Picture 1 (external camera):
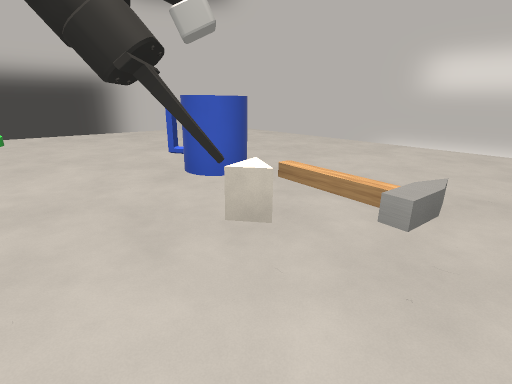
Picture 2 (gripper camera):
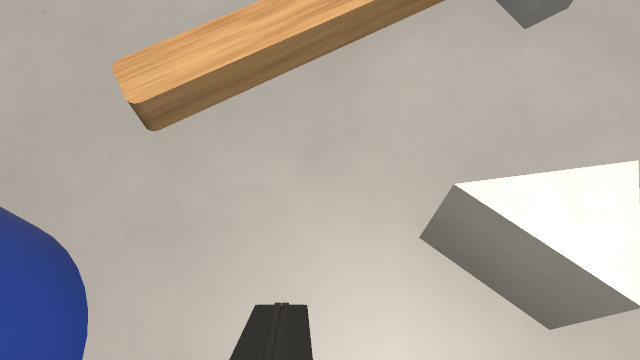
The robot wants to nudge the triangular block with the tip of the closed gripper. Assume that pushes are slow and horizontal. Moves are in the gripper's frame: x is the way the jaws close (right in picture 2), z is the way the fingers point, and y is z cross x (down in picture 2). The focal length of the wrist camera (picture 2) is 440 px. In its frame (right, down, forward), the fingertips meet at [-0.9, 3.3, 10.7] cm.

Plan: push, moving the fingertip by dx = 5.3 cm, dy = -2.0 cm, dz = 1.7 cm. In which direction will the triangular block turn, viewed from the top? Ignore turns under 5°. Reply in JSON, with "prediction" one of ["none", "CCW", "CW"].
{"prediction": "CW"}

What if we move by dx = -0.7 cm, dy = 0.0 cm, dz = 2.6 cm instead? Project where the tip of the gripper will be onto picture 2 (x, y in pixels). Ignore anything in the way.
[266, 266]

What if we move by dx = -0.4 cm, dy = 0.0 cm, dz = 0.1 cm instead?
[265, 313]

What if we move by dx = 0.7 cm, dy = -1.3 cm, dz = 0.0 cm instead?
[312, 264]

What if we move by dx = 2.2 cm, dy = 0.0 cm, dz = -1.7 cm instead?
[383, 359]
